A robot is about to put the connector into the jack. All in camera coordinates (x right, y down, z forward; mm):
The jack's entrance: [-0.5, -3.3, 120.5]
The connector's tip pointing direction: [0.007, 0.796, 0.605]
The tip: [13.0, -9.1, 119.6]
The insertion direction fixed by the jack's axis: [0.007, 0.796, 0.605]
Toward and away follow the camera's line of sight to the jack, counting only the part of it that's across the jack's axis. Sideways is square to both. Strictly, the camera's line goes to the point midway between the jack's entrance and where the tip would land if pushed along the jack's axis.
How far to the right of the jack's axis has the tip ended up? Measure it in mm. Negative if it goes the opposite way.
13.3

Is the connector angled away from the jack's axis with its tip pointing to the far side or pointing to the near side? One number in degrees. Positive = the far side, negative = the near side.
0

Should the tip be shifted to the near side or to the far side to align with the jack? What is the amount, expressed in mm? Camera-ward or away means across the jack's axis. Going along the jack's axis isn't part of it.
3.6 mm to the near side
